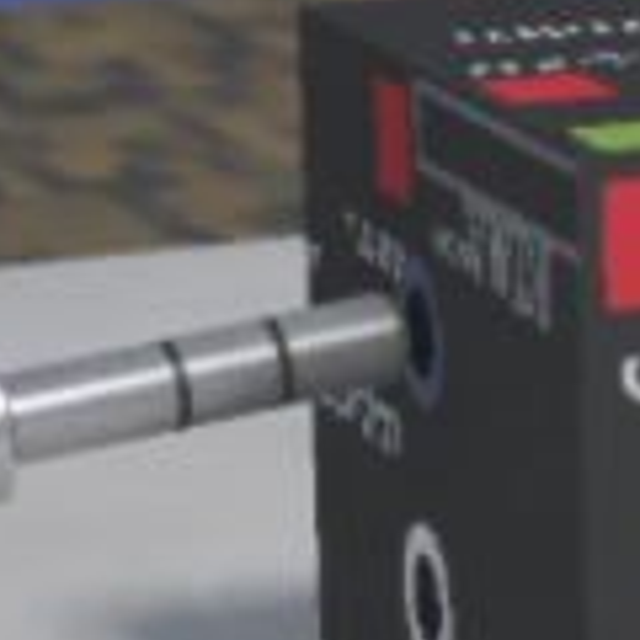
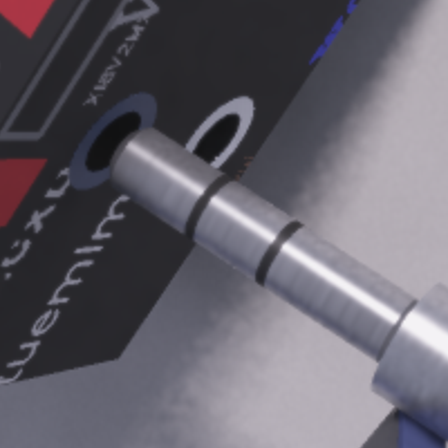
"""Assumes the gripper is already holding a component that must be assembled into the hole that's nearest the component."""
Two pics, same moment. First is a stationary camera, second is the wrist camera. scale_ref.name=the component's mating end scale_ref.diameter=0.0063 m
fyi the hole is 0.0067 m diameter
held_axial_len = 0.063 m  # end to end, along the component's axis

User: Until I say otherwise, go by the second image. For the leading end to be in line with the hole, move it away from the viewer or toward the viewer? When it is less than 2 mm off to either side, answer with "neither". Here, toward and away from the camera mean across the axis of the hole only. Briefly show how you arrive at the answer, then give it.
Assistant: The second image: leading end at [125, 152], hole at [113, 141]
The first image: leading end at [398, 335], hole at [420, 333]
Let g be the gap along the axis, d the offset away from the second image's camera, and s the offset downward in the second image
s ≈ 0.0 mm
In the second image it looks 1.4 mm out along the axis: 0.91 g + 0.41 d = 1.4
In the first image it looks 0.0 mm across the axis (down is positive): 0.83 d - 0.55 s = 0.0
Solving: g = 1.5 mm, d = 0.0 mm
Answer: neither

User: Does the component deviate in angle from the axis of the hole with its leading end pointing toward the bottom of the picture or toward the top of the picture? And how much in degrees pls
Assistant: down, 7°

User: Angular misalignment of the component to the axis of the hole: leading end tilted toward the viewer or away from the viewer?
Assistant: toward
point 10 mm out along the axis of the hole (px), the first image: [280, 346]
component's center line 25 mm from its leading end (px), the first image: [58, 410]
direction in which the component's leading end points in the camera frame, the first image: [0.92, -0.22, 0.31]
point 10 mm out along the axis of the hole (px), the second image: [193, 210]
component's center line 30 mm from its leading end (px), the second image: [407, 336]
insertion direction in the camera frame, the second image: [-0.74, -0.60, 0.31]
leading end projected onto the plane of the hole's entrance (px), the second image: [112, 141]
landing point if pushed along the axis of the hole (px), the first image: [419, 332]
